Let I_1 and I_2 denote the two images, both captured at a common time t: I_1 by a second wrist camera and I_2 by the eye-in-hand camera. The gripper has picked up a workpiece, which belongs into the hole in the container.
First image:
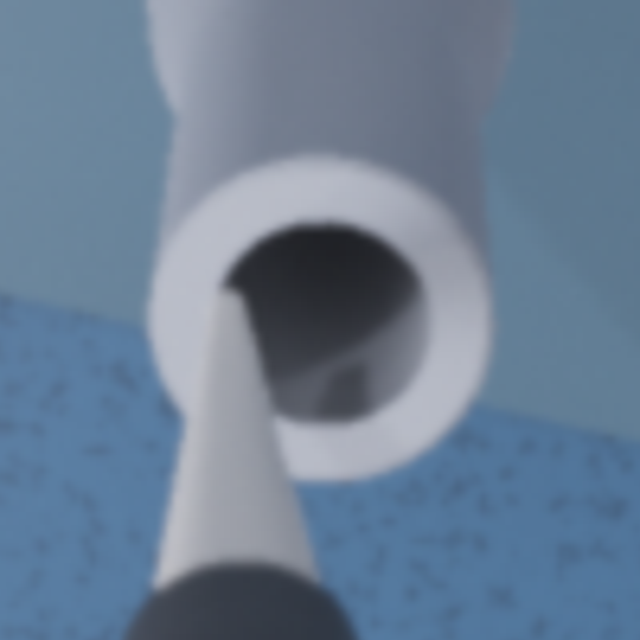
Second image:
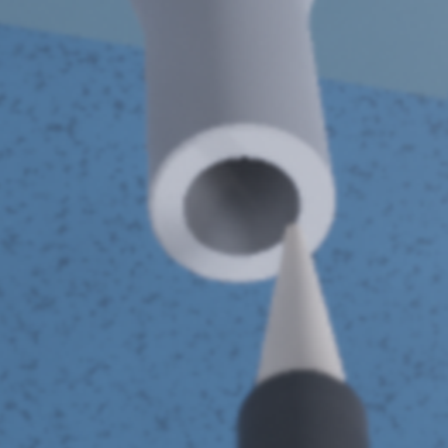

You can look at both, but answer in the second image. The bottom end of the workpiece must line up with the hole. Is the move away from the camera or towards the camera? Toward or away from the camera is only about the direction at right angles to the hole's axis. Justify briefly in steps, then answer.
The second image: tip at [294, 232], hole at [242, 206]
The first image: tip at [226, 305], hole at [322, 323]
Let g be the gap along the axis, d the offset away from the second image's camera, and s the offset to the right in the second image
s ≈ 4.4 mm
In the second image it looks 2.6 mm out along the axis: 0.55 g + 0.83 d - 0.02 s = 2.6
In the first image it looks -0.7 mm out along the axis: 0.37 g - 0.92 d + 0.1 s = -0.7
Solving: g = 1.9 mm, d = 2.0 mm
Answer: towards
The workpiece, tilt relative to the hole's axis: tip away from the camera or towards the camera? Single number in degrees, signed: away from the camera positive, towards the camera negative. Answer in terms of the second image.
7
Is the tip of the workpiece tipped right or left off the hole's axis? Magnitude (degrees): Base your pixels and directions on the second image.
right, 2 degrees
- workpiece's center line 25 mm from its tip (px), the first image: [237, 586]
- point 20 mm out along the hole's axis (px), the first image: [317, 496]
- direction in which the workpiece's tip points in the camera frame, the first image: [0.00, -0.31, 0.95]
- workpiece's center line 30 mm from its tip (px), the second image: [301, 418]
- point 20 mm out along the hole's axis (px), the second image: [254, 344]
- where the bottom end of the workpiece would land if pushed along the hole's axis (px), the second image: [292, 220]
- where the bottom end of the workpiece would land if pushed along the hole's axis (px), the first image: [227, 291]
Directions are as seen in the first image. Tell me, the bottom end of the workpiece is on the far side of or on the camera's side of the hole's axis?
camera's side
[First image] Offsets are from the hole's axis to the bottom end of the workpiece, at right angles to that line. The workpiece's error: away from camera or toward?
Toward the camera.
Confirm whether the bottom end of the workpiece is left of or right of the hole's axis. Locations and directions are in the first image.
left
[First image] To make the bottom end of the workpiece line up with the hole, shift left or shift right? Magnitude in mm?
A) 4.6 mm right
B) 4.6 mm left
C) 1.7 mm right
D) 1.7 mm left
A
